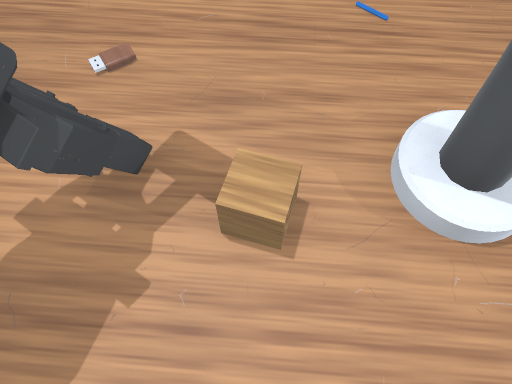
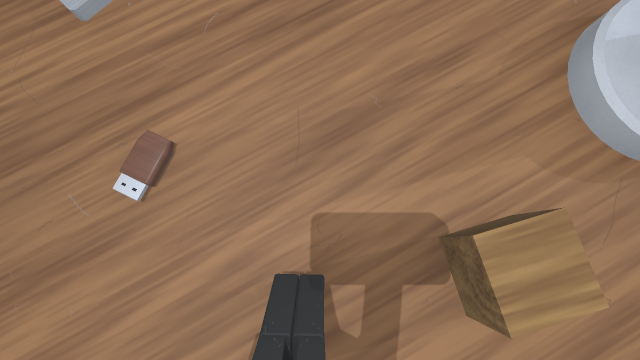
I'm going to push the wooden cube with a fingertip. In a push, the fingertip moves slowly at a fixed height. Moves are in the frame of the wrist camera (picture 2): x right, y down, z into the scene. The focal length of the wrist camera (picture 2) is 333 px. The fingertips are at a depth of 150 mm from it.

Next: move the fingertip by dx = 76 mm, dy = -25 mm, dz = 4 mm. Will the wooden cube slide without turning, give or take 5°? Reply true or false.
false
